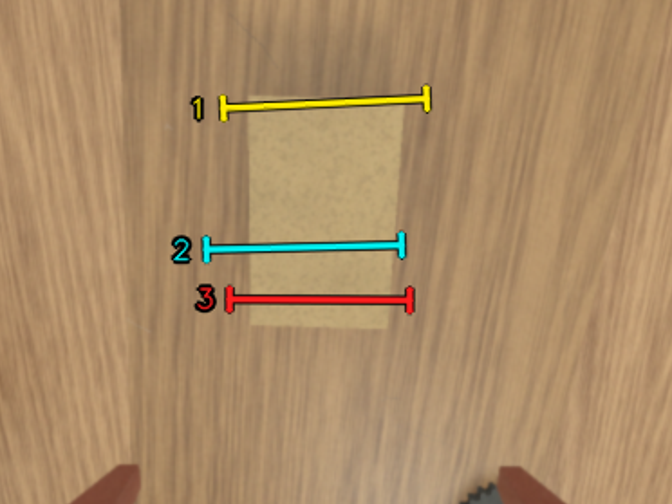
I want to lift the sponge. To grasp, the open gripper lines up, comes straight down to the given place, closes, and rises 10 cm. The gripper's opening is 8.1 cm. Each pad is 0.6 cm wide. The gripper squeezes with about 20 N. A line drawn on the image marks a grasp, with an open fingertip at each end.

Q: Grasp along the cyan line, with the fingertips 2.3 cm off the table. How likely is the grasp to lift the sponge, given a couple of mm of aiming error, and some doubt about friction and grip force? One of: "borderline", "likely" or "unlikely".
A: likely
